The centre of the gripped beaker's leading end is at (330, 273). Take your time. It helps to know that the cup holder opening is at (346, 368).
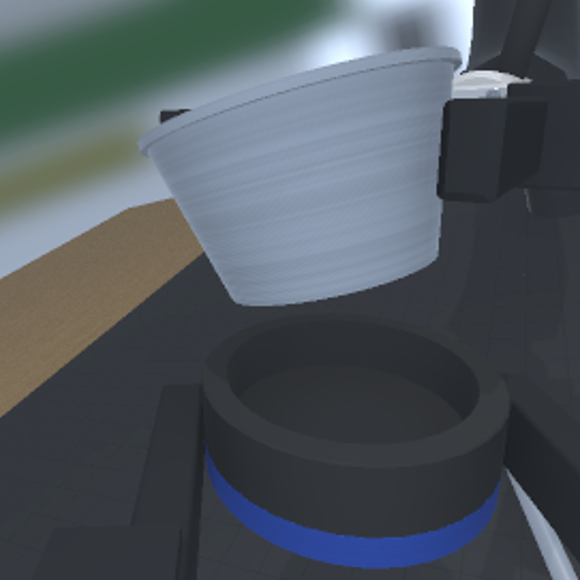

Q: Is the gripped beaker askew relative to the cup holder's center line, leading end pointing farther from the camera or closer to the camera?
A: closer
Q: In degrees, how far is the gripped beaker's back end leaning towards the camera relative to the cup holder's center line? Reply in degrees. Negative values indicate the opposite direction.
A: -6
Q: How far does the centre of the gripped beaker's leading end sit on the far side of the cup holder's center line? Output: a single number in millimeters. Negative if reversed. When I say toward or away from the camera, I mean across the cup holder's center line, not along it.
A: -4.0
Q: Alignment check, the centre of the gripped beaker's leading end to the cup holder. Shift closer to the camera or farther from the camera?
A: farther
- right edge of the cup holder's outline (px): (475, 377)
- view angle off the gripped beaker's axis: 79°
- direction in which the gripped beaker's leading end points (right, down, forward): [0.25, 0.96, 0.12]
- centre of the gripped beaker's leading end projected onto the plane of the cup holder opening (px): (328, 374)
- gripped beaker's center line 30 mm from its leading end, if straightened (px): (333, 141)
